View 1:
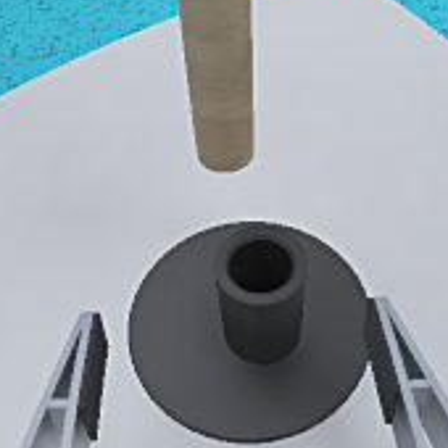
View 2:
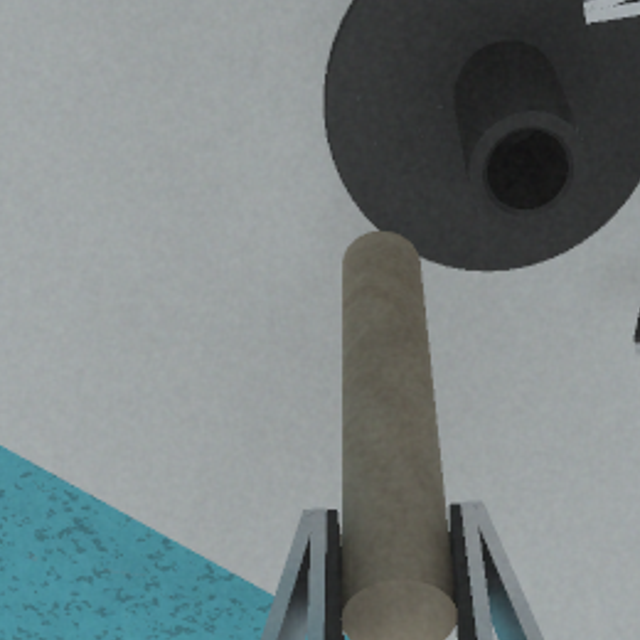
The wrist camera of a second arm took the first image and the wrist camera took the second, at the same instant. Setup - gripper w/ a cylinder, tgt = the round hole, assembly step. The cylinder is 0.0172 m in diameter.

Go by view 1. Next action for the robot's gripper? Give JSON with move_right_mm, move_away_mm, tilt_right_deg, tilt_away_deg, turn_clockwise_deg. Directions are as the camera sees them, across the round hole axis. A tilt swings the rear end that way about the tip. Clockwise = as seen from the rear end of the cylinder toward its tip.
{"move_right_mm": 8.2, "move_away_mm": -35.6, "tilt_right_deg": 0, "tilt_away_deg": 0, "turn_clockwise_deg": 0}
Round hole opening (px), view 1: x=260, y=263
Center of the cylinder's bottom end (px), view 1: x=225, y=151
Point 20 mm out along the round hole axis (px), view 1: x=259, y=220
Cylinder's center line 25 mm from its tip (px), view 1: x=221, y=89
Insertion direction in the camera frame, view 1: [-0.03, 0.42, 0.91]
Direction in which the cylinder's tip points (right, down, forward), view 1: [-0.03, 0.42, 0.91]
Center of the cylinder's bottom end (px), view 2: x=381, y=267
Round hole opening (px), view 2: x=528, y=173
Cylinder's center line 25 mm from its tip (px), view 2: x=385, y=331
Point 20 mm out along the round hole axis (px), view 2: x=541, y=217
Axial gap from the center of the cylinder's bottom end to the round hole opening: 7.6 mm
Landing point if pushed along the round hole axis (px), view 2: x=380, y=250
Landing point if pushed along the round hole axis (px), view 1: x=227, y=168
